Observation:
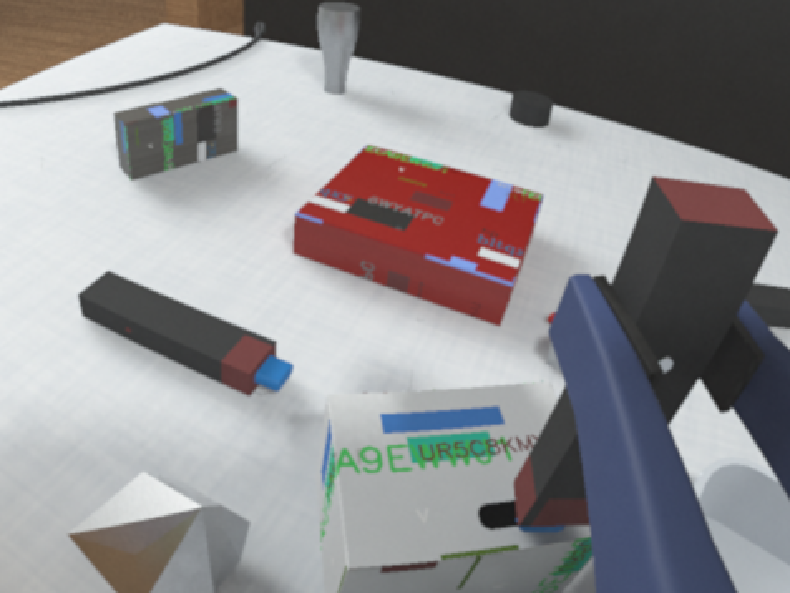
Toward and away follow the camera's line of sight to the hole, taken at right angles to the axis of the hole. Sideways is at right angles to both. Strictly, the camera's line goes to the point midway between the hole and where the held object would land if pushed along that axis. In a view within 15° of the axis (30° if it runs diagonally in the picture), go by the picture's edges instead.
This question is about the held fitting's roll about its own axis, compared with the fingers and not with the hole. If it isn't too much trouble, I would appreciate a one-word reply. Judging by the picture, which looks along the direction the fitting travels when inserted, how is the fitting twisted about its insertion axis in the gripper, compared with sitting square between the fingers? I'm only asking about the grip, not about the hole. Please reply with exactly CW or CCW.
CW

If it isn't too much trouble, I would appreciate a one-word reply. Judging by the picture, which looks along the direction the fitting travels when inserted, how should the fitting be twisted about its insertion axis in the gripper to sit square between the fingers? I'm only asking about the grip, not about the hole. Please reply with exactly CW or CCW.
CCW

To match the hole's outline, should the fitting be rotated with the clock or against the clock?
against

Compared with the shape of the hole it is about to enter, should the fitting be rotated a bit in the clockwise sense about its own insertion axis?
No

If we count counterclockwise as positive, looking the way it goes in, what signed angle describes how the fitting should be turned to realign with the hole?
9°

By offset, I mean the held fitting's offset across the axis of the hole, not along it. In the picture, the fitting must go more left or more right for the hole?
More left

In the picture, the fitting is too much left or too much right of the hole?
Too much right
